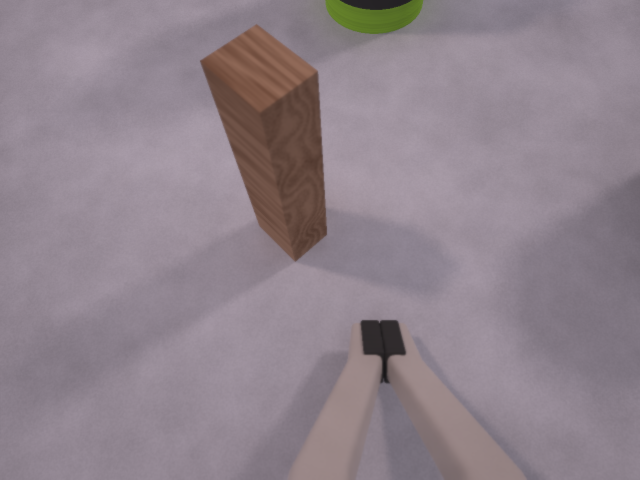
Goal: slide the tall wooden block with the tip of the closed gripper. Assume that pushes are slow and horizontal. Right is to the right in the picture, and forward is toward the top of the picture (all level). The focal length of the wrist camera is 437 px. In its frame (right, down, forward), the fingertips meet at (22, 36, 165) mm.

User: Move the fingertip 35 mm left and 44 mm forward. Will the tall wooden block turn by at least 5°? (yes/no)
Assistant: yes

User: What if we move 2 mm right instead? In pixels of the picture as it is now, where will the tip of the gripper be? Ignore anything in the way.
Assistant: (385, 334)

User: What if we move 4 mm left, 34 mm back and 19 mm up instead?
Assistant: (376, 432)

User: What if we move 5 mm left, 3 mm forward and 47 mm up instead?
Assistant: (374, 284)
